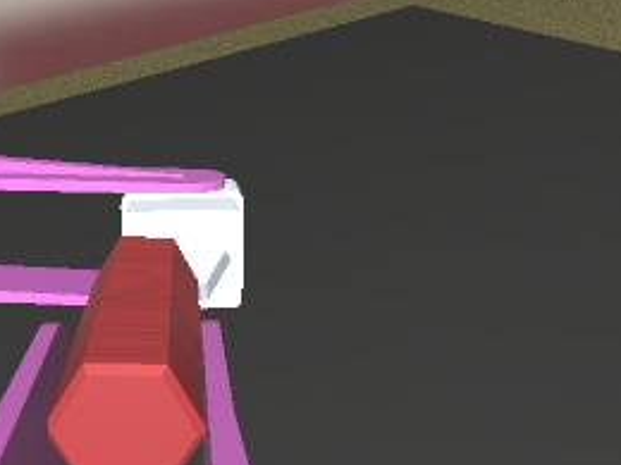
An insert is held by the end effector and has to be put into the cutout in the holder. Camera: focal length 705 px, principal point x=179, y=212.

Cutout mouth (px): x=183, y=261
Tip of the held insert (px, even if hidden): x=147, y=277
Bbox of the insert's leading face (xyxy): [104, 239, 189, 314]
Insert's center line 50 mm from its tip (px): x=124, y=433
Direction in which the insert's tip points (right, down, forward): [0.00, -0.25, 0.97]
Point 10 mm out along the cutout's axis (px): x=183, y=278
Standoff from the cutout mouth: 11 mm
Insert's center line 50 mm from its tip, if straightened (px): x=125, y=429
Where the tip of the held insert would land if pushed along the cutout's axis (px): x=149, y=258
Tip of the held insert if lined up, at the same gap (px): x=183, y=280
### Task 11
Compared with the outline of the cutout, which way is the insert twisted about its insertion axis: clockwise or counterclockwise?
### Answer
It's twisted clockwise.
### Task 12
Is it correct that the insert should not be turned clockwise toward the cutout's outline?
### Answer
Yes
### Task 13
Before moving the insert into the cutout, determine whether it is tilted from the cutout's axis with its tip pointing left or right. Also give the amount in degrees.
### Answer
0°
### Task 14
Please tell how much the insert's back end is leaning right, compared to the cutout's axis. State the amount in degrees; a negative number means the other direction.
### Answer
0
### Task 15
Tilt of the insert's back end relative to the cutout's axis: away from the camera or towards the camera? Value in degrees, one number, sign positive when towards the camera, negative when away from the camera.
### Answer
0
